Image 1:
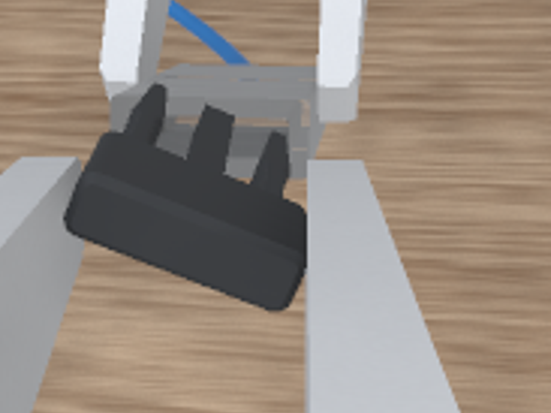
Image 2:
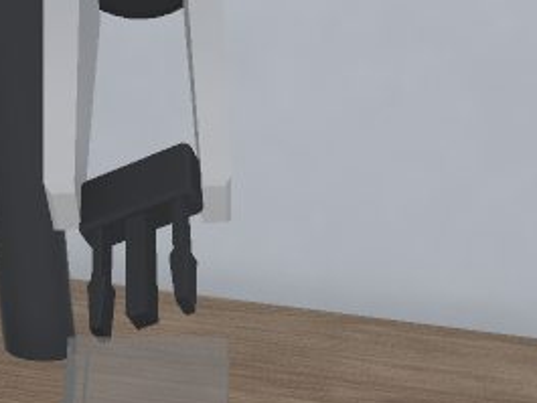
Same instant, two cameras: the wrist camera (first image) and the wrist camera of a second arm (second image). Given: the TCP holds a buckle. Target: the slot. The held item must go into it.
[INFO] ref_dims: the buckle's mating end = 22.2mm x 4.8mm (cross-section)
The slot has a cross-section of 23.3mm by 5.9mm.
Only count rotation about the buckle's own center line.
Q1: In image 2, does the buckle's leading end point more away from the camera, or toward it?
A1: toward
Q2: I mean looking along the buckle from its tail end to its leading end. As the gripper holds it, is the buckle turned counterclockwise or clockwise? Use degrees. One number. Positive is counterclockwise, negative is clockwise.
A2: -23
